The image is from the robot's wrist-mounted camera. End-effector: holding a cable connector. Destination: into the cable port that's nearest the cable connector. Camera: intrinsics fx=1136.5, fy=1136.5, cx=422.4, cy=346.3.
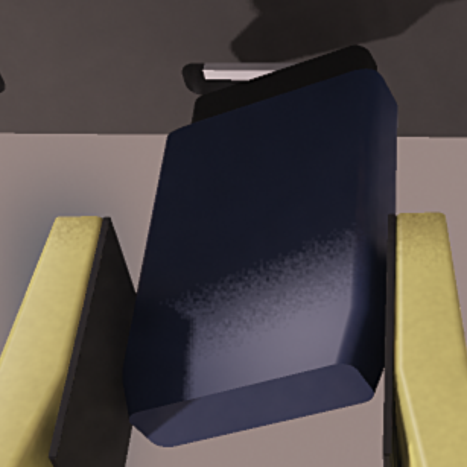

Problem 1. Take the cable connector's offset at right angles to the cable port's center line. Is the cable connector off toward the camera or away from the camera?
toward the camera
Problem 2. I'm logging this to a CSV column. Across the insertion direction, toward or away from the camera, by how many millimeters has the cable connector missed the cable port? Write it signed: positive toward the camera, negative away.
3.7
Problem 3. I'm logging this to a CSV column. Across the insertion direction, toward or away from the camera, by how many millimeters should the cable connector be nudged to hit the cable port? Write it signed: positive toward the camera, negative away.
-3.7
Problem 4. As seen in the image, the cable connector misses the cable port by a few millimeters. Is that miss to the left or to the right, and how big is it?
To the right, 1.0 mm
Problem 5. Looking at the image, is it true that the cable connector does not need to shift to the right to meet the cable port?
Yes
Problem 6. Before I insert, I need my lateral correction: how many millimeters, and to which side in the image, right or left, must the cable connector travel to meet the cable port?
1.0 mm, left
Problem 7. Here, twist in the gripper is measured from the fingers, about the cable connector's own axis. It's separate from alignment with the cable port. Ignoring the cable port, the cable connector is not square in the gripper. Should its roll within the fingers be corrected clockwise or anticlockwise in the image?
Clockwise
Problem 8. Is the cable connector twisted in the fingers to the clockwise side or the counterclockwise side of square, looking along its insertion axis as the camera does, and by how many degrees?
the counterclockwise side, 21 degrees
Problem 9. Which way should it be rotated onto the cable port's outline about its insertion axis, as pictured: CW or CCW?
CW
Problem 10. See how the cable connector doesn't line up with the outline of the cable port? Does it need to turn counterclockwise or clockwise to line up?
clockwise
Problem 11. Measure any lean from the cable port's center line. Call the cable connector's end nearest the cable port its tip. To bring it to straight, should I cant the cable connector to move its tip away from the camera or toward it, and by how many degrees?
Tip toward the camera, 6°
